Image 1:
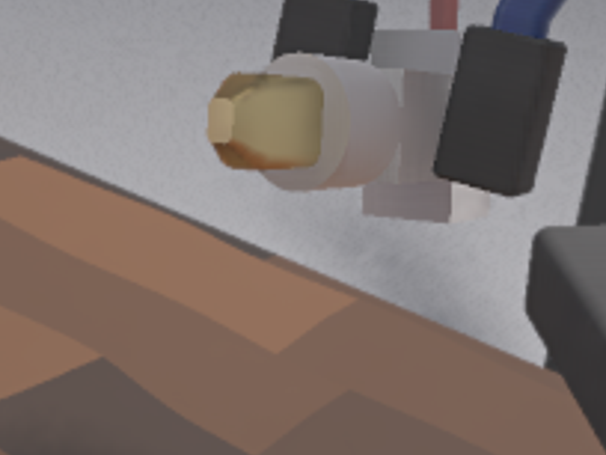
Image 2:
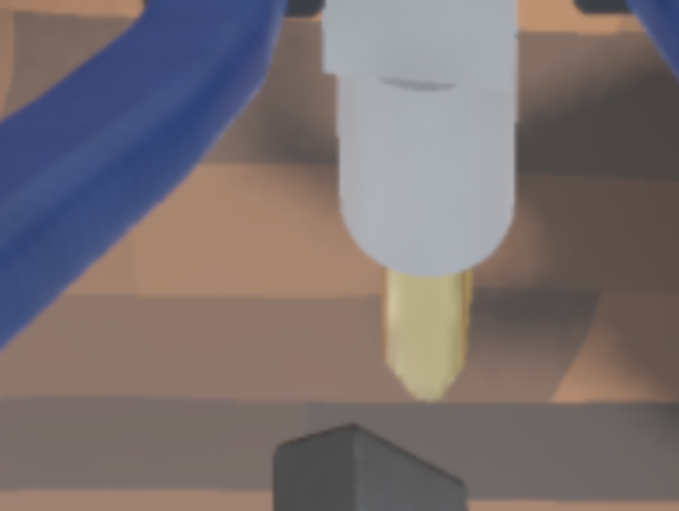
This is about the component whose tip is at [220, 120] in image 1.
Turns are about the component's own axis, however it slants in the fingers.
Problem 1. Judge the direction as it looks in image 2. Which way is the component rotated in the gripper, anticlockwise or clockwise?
clockwise
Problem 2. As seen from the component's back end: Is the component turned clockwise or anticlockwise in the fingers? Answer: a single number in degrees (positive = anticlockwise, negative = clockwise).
-11
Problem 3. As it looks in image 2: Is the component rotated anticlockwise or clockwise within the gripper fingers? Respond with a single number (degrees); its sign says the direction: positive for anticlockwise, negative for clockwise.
-11
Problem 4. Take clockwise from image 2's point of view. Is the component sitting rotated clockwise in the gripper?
yes
